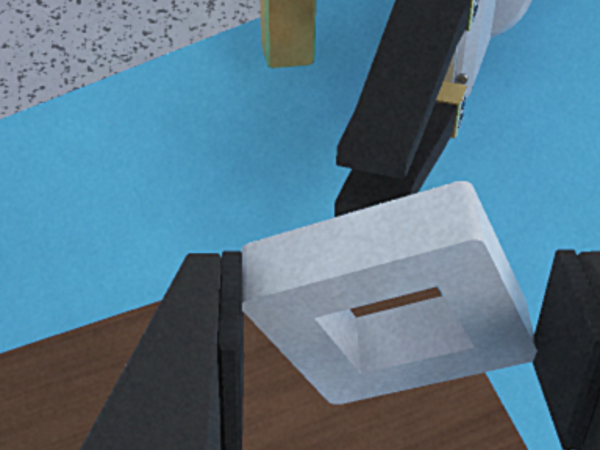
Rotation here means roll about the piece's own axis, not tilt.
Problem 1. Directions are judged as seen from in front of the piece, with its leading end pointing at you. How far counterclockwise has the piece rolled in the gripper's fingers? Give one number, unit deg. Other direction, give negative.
-26.0
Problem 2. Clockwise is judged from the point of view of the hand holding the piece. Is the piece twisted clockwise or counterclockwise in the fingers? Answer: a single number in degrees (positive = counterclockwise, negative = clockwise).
26.0
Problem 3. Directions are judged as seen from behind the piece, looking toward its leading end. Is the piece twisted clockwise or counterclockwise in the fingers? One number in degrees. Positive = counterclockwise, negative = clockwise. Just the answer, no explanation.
26.0
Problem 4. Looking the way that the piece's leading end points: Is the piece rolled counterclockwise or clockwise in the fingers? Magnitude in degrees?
26.0 degrees counterclockwise
